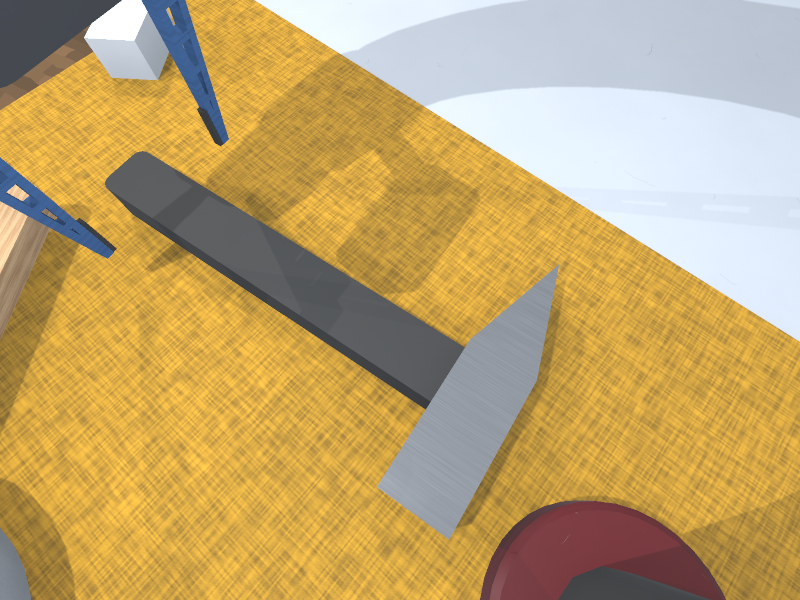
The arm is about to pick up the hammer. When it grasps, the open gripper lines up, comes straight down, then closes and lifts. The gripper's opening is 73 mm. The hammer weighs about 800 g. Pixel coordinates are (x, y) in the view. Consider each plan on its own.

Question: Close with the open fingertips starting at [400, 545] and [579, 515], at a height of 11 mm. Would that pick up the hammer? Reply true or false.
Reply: false

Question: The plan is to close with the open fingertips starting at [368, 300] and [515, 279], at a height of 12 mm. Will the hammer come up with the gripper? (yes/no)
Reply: no

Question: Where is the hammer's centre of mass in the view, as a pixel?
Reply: [451, 391]
